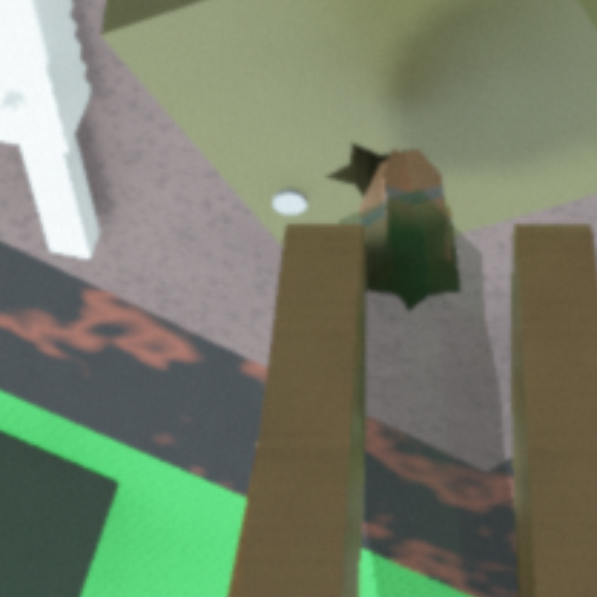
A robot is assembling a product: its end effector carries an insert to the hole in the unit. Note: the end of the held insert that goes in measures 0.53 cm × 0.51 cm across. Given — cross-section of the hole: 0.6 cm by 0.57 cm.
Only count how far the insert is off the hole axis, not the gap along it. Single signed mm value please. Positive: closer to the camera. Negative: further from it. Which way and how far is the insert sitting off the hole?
4.1
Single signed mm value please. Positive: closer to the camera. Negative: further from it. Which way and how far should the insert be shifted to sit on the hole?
-4.1
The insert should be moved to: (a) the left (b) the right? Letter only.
a
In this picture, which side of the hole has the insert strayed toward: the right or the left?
It has strayed toward the right.
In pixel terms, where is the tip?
(402,160)
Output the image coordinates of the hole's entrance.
(375,172)
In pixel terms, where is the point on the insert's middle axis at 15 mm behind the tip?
(428,387)
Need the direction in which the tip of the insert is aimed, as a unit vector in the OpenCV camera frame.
[-0.10, -0.68, 0.73]
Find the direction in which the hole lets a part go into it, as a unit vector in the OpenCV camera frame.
[0.00, -0.66, 0.75]
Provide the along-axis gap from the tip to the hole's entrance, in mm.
2.3
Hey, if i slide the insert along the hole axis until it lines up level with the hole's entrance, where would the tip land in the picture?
(403,128)
